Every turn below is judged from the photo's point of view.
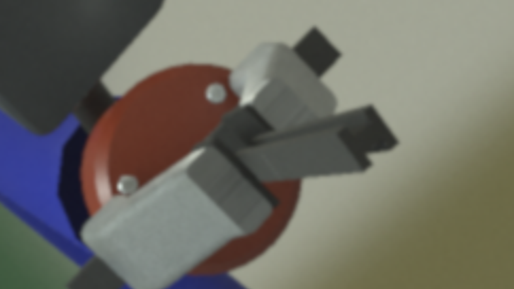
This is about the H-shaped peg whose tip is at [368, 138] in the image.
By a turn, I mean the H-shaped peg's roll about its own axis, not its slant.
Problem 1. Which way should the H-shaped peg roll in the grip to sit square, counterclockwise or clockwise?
counterclockwise
